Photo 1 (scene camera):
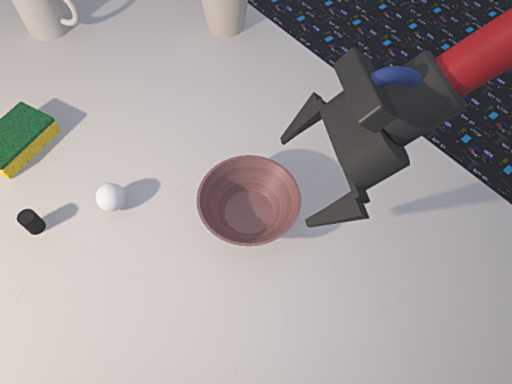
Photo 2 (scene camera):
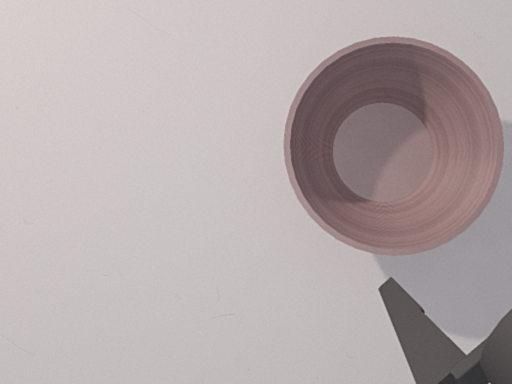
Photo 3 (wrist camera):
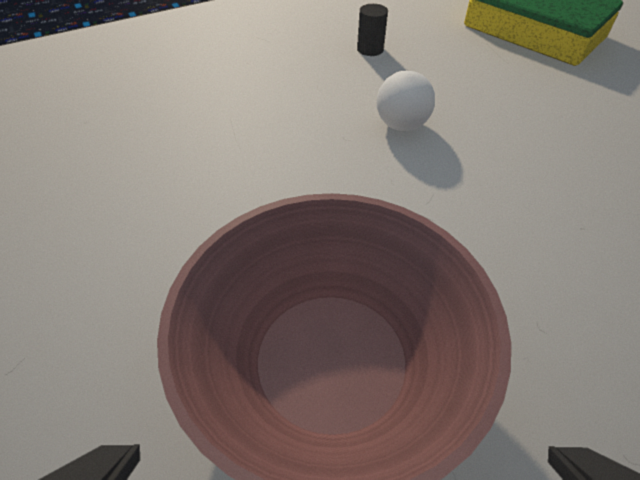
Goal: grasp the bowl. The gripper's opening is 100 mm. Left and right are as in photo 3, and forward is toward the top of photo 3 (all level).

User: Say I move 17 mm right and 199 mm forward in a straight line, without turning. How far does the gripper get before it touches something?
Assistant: All the way
